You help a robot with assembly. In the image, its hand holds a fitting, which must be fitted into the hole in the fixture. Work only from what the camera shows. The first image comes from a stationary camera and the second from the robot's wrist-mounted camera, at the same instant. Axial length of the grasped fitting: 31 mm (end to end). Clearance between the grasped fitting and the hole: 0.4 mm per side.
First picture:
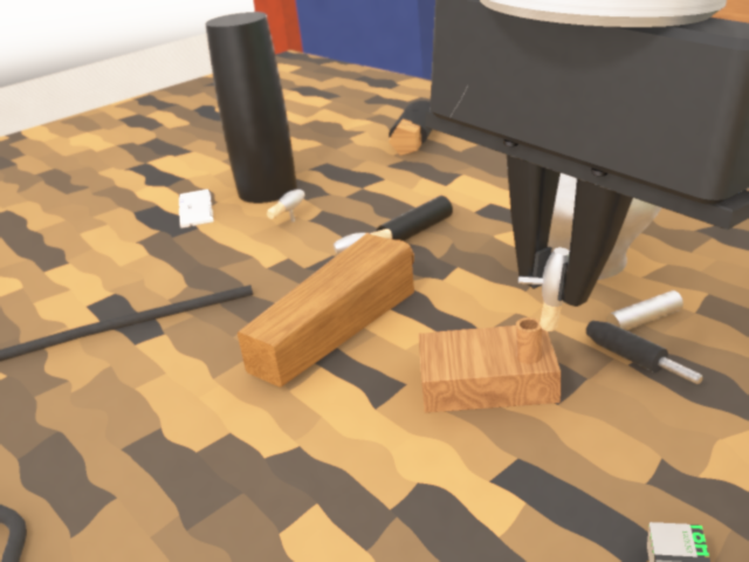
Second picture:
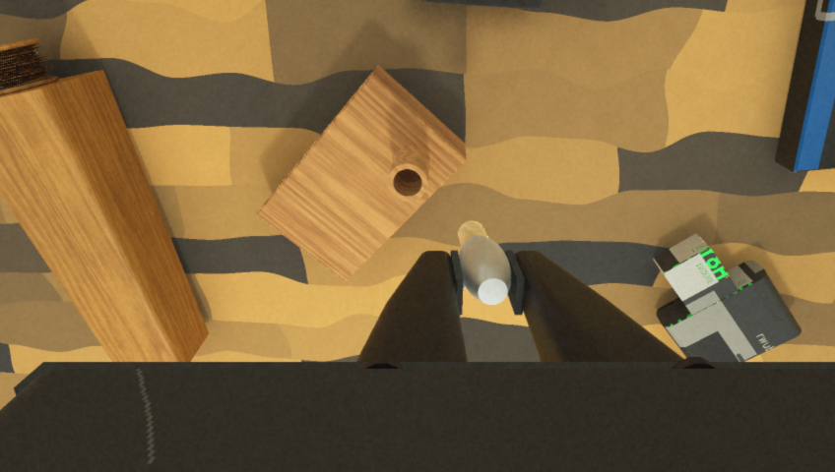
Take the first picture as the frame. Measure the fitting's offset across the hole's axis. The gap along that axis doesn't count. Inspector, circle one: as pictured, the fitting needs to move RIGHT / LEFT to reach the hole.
Left

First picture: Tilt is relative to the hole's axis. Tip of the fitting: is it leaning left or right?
Left.

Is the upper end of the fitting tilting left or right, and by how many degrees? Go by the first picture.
Right, 8 degrees

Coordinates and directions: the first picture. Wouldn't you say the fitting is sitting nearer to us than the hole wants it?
Yes

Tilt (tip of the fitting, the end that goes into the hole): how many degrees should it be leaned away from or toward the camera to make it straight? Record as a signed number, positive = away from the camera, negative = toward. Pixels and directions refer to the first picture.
2°

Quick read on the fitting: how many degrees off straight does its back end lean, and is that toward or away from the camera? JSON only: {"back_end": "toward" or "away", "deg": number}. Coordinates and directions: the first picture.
{"back_end": "away", "deg": 2}
